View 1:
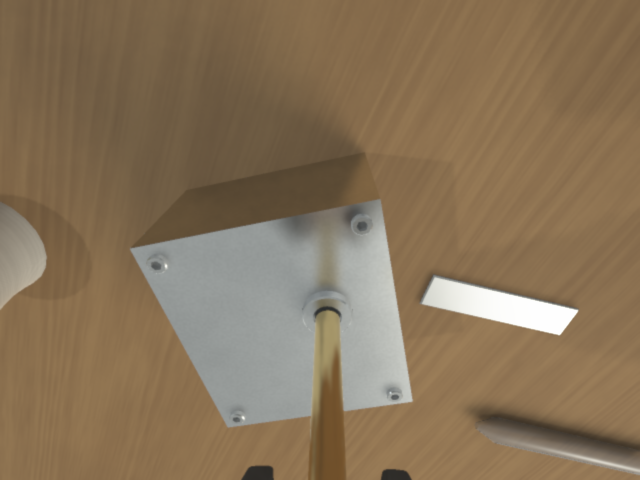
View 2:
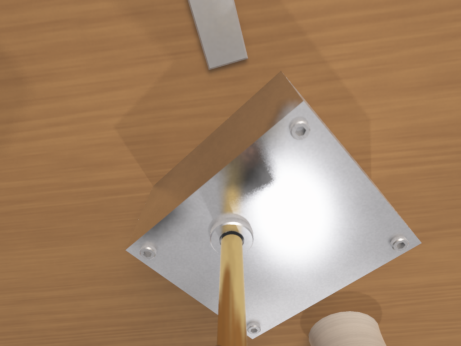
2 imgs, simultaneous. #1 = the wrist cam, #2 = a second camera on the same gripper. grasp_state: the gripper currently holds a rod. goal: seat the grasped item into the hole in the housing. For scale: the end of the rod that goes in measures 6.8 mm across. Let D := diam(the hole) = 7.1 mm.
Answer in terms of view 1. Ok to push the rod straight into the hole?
Yes. It's lined up and straight, so slide it straight in.
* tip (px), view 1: (327, 320)
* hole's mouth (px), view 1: (327, 317)
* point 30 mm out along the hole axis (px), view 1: (327, 415)
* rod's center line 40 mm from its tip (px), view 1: (327, 472)
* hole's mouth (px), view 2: (231, 240)
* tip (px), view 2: (231, 242)
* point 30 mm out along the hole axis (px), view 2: (231, 325)
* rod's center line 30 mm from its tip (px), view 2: (231, 329)
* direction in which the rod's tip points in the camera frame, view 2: [0.00, -0.47, 0.88]
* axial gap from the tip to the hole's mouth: 1.1 mm
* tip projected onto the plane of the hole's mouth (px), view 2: (231, 240)
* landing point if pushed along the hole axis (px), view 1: (327, 317)
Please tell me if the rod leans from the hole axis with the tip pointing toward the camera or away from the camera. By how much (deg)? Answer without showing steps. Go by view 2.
0 deg
